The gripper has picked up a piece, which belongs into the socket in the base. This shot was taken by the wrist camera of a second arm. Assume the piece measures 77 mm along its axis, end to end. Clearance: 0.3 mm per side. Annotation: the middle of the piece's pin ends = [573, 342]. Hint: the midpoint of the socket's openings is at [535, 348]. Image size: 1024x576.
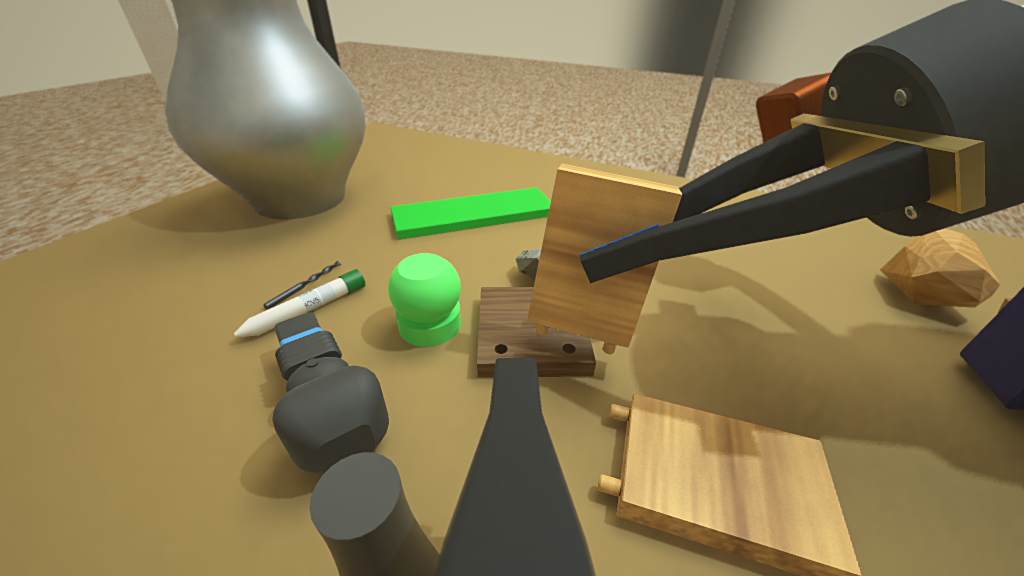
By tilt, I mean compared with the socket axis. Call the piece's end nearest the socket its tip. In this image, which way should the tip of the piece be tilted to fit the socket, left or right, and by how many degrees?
Right, 6 degrees
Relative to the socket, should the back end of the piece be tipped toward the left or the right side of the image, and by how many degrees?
Toward the left side, 6 degrees
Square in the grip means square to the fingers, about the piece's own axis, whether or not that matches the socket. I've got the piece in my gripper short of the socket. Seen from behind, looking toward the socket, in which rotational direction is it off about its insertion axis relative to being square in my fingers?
Clockwise
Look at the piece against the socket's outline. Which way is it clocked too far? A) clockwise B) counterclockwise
A
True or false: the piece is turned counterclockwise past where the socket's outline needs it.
False
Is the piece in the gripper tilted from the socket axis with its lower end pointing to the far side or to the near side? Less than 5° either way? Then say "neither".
near side
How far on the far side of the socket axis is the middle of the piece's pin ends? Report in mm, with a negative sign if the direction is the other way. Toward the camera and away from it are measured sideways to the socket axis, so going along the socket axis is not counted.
+3.8
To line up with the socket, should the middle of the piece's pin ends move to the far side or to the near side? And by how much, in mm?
3.8 mm to the near side
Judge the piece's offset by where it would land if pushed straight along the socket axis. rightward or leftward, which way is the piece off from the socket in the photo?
rightward
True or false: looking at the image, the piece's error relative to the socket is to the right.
True
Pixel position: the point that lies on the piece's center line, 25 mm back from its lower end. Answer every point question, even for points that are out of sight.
[586, 296]
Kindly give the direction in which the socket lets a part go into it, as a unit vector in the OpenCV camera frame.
[-0.02, 0.79, 0.61]
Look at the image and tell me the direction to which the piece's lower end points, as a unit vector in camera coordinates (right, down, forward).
[-0.15, 0.87, 0.47]
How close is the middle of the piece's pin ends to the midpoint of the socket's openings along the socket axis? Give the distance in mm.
3.4 mm
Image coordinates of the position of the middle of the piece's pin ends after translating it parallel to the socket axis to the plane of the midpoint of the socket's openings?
[573, 347]
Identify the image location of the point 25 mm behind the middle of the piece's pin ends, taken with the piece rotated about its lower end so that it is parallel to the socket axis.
[580, 301]
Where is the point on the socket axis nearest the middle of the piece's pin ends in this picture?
[535, 343]
